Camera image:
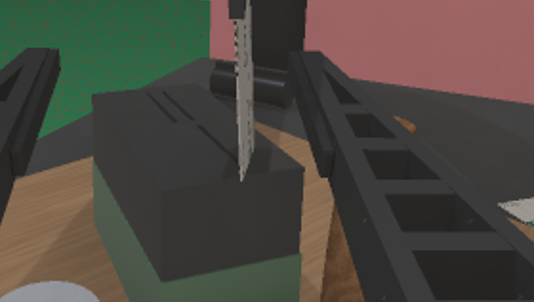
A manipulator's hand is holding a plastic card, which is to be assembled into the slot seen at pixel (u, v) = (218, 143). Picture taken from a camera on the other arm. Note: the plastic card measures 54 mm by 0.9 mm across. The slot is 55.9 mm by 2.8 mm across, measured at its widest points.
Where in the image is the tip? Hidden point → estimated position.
[248, 162]

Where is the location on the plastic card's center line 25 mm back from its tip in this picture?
[246, 106]

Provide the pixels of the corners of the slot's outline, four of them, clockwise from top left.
[195, 125], [200, 124], [243, 164], [238, 165]

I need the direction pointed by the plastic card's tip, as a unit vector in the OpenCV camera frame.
[0.05, 0.99, 0.15]

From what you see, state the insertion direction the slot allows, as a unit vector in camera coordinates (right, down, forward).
[-0.01, 0.96, 0.28]

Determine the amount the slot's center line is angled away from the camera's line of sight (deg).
67.4

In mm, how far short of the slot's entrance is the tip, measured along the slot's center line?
9.1 mm

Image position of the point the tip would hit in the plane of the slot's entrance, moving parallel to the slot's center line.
[247, 180]

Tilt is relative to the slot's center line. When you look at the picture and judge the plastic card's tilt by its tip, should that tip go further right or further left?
The tip should go further left.

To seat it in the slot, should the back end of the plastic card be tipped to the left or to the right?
right

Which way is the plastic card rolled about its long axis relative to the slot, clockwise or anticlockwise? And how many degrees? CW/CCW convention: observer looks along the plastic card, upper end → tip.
31.6° clockwise

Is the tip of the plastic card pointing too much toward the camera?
Yes

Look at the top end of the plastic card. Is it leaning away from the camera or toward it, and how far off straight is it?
Away from the camera, 7.0 degrees

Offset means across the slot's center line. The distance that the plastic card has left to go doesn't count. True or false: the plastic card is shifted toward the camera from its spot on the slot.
True

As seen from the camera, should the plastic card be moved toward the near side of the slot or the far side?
far

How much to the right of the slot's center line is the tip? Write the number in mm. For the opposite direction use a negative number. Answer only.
14.6

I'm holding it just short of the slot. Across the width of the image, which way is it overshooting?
To the right.

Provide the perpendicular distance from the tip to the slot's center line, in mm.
44.1
